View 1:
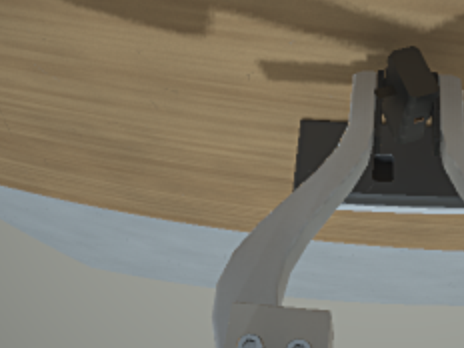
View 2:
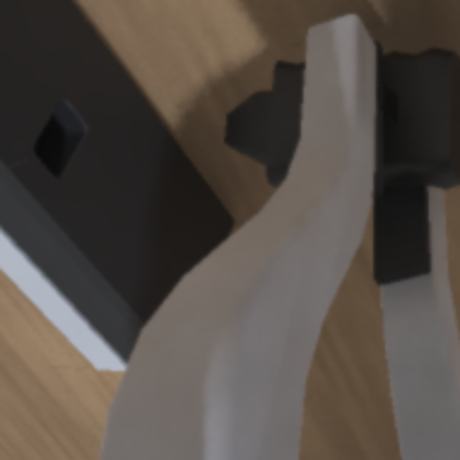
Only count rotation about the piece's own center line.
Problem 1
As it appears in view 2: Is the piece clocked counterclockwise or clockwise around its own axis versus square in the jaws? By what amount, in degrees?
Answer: 24 deg counterclockwise

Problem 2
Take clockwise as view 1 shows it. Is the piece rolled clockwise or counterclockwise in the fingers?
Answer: Counterclockwise

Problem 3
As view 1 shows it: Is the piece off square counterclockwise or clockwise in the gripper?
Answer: Counterclockwise

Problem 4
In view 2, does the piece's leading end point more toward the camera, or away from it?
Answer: Away
